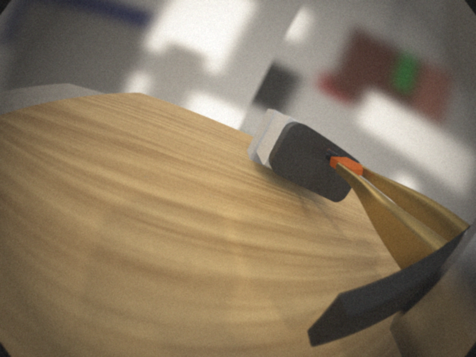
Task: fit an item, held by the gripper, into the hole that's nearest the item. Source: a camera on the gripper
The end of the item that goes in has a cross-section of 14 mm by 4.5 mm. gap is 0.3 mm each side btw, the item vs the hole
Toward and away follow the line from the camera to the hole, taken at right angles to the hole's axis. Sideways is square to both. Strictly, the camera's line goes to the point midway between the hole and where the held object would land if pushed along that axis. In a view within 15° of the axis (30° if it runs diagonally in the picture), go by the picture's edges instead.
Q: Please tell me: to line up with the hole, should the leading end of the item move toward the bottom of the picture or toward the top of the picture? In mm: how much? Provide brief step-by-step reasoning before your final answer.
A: Tip at (332, 157), hole at (332, 155)
Gap along the axis ≈ 0.7 mm
Pushed straight in, it lands at (332, 157)
Its miss has a component of 2.4 px toward the bottom of the picture
Scale that way ≈ 1.15 px/mm
Offset = 2.4 / 1.15 = 2.1 mm
Answer: Up, 2.1 mm
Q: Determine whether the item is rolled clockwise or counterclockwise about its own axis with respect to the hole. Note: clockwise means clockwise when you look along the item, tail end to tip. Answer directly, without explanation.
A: Counterclockwise
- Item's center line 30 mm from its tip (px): (352, 169)
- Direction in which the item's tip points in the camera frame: [-0.04, -0.38, 0.93]
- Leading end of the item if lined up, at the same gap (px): (333, 155)
